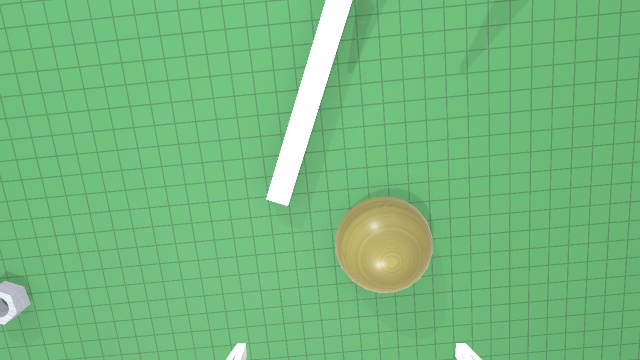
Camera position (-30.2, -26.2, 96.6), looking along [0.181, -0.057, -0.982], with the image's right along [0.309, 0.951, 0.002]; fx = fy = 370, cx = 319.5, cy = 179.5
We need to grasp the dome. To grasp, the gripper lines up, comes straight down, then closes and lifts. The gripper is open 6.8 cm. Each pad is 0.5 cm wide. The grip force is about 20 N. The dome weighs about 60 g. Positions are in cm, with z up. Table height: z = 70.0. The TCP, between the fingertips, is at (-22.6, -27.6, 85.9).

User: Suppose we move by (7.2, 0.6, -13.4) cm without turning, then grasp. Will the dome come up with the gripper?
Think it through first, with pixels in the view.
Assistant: Open fingertips: (325, 313) and (420, 313)
Their height above the table: 2.5 cm
Way in: clear.
Between the pads: nothing. They close 1.5 cm to the side of it.
Answer: No.
